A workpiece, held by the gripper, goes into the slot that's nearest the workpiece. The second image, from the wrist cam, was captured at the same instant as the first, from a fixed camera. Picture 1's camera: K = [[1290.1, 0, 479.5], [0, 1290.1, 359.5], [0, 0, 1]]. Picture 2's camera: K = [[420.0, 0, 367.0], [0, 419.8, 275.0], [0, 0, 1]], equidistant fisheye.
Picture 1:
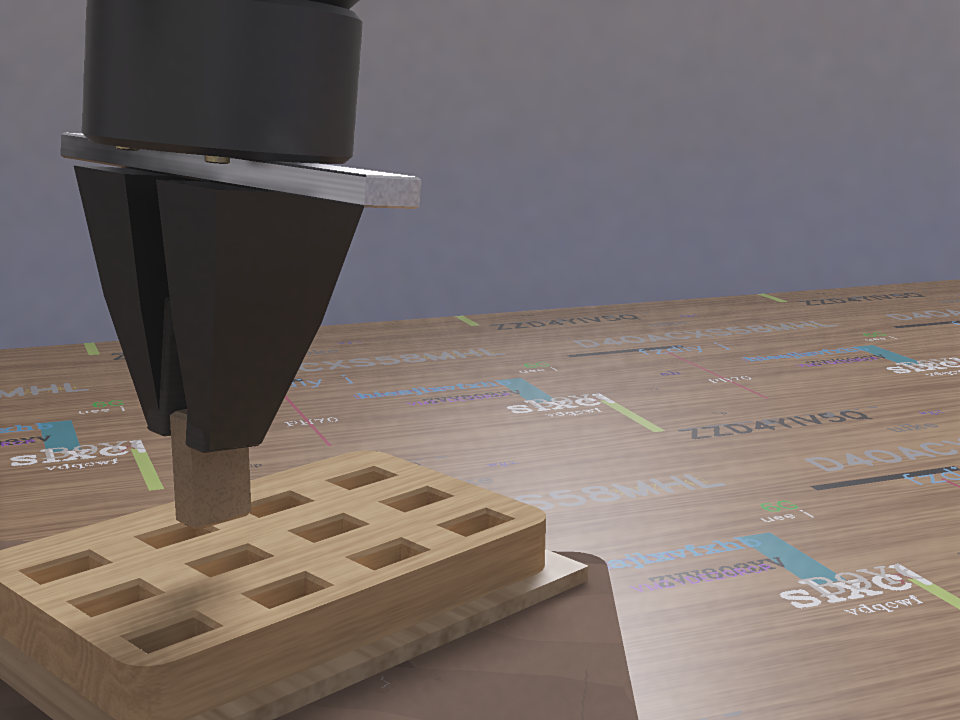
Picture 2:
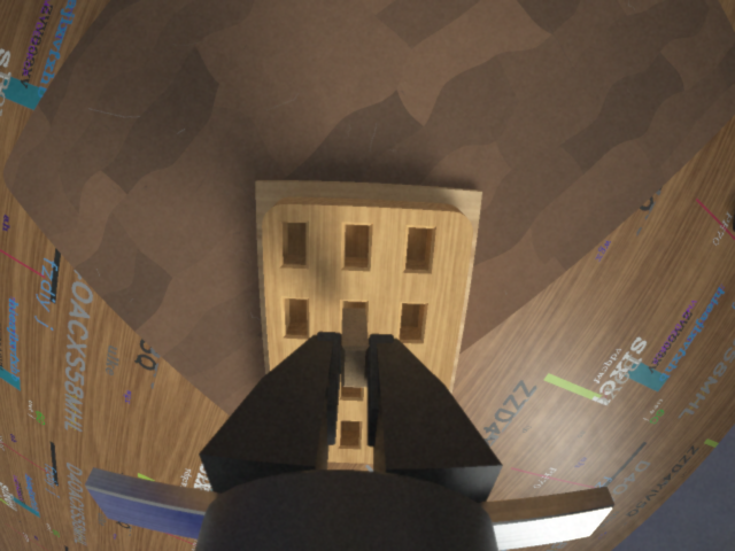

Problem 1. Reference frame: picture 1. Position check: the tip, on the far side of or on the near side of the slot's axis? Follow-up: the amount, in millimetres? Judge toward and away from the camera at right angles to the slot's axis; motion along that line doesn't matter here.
Near side, 2.1 mm
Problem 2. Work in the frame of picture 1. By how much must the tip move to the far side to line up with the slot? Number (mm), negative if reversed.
2.1
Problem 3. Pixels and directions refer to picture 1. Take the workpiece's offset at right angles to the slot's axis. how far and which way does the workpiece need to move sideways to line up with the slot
3.1 mm right
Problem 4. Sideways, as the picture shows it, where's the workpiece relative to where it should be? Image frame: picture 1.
Too far left
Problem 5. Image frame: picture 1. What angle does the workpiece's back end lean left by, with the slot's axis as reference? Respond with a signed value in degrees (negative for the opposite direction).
1
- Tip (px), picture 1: (214, 519)
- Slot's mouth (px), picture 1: (229, 559)
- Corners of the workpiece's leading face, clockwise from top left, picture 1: (182, 523), (230, 510), (245, 516), (197, 530)
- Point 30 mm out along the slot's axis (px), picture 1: (225, 436)
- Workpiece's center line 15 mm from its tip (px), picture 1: (211, 456)
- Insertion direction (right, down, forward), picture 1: [-0.02, 0.97, 0.25]
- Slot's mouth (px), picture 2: (353, 321)
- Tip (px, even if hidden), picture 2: (353, 326)
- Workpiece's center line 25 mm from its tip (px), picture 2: (354, 366)
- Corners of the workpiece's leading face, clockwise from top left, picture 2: (345, 309), (362, 309), (360, 342), (344, 341)
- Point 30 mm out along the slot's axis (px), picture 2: (351, 365)
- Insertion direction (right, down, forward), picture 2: [-0.01, -0.37, 0.93]
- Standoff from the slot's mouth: 10.9 mm
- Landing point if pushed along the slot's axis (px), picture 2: (353, 312)
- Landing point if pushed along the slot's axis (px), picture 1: (216, 564)
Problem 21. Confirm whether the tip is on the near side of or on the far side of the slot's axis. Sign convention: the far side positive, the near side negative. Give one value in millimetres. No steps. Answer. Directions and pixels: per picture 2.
-3.8
